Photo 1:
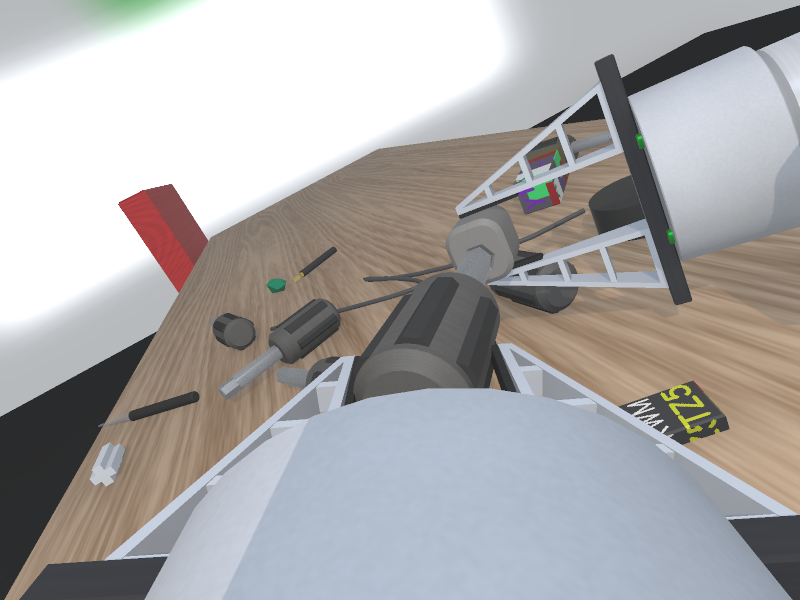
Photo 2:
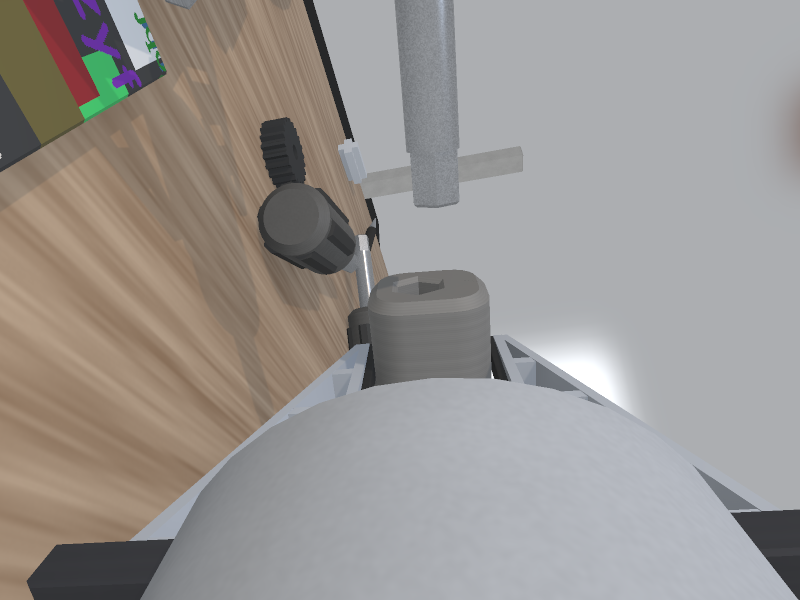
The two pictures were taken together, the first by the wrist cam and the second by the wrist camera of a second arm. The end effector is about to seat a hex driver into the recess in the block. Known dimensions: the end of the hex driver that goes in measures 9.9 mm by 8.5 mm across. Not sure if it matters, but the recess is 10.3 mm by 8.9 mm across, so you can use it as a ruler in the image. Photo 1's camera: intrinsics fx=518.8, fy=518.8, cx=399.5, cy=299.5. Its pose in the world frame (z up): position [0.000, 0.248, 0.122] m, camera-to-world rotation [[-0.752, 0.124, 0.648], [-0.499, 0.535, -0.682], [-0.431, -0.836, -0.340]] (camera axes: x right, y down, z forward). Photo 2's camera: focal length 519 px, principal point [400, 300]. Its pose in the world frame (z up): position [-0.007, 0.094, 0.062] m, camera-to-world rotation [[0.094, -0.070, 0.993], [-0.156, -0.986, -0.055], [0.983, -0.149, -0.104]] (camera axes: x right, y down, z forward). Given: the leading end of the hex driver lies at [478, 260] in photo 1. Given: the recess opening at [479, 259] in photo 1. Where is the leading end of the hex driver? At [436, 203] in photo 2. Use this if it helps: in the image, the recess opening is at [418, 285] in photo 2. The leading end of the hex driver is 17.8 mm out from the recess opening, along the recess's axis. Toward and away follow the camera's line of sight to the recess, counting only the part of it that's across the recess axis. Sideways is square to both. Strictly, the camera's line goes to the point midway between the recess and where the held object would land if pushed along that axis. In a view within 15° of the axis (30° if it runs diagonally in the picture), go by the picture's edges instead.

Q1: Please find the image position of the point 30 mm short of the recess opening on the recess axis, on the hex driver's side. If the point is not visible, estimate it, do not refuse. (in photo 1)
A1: [464, 289]
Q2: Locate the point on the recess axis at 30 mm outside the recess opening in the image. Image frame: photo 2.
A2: [406, 137]
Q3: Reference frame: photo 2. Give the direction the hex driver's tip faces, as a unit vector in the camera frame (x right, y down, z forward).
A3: [0.08, 0.93, 0.37]
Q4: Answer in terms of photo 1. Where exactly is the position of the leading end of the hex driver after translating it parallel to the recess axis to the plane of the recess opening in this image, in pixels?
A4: [486, 244]
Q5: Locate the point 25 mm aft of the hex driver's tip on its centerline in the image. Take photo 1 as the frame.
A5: [466, 286]
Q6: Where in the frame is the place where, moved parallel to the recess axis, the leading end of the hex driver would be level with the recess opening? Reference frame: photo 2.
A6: [441, 290]
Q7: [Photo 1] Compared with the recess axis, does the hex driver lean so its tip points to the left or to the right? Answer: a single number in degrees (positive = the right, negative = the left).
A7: -1
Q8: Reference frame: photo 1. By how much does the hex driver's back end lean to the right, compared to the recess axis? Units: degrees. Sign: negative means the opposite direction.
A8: +1
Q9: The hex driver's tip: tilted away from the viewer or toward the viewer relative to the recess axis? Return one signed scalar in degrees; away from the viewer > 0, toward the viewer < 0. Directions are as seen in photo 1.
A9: +1
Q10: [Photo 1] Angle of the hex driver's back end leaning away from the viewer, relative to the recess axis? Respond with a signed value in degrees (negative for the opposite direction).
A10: -1
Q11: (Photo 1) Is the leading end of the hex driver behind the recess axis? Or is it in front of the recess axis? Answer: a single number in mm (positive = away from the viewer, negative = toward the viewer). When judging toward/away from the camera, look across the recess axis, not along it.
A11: -7
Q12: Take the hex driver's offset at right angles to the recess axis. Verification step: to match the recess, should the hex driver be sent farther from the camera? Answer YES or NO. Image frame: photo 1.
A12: YES
